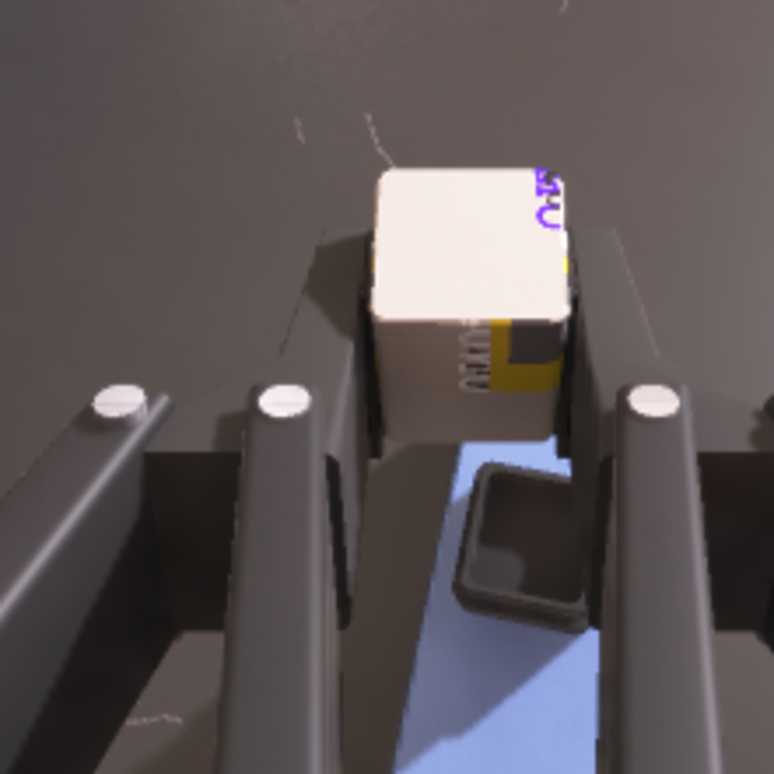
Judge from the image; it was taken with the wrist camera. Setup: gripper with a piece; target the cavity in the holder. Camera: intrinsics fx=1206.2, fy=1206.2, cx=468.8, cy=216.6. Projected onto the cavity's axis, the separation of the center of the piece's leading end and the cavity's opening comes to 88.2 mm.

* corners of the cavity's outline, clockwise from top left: (489,468), (600,489), (581,606), (466,582)
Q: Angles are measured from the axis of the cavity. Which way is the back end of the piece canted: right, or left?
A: It's canted right.
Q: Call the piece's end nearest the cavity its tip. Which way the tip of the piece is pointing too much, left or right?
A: It points too much to the left.
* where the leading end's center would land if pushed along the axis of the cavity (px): (494,496)
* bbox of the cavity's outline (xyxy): [466, 468, 600, 606]
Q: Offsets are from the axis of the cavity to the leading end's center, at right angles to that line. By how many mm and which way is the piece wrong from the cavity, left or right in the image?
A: 7.4 mm left
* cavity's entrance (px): (534,535)
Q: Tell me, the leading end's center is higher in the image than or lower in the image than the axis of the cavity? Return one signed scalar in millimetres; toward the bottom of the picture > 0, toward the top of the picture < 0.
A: -7.3
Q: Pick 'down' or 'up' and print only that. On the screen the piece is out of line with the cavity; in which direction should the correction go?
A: down
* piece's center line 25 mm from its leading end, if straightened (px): (456,304)
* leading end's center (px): (469,369)
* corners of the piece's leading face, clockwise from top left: (389,300), (548,301), (555,444), (382,444)
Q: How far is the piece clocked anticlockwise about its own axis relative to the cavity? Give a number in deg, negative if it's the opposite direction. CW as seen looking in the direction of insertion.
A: 12
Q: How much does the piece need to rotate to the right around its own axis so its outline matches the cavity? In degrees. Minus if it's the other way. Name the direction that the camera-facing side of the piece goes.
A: -12
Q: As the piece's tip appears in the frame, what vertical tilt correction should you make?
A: Tip tilted up
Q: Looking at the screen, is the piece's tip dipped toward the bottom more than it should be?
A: Yes
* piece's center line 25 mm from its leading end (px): (469,249)
